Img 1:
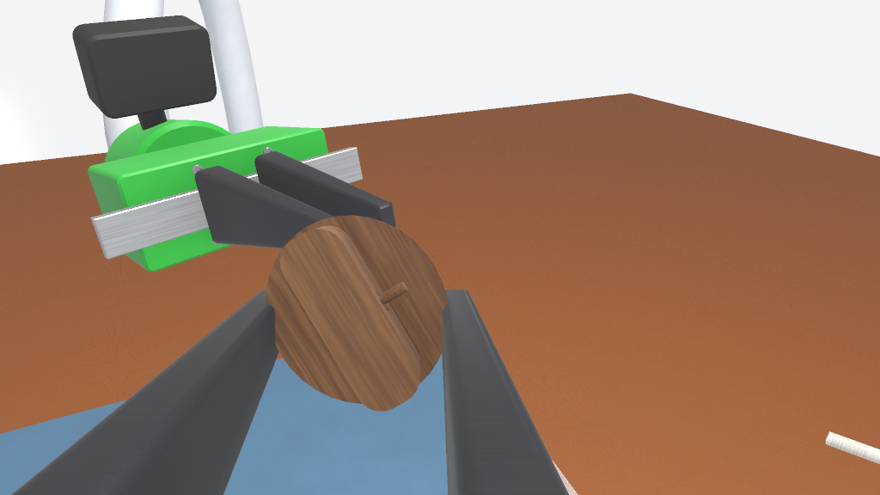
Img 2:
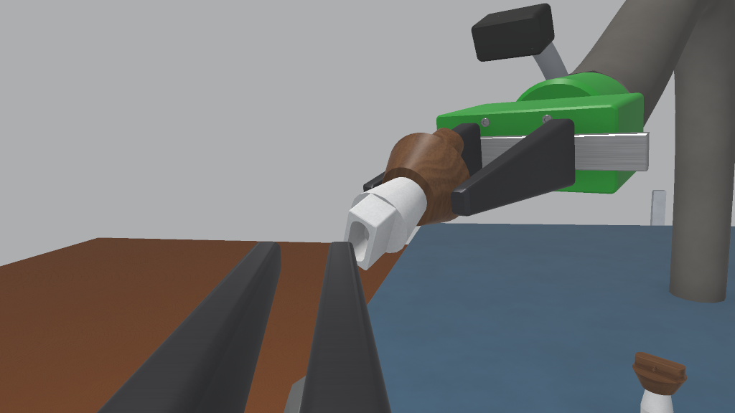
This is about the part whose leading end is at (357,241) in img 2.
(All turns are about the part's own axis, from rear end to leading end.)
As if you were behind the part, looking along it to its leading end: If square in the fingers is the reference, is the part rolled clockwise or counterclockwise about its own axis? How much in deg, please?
counterclockwise, 30°

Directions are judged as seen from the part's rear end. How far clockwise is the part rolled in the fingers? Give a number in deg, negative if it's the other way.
-30

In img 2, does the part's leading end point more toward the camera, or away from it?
toward

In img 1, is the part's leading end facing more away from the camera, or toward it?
away
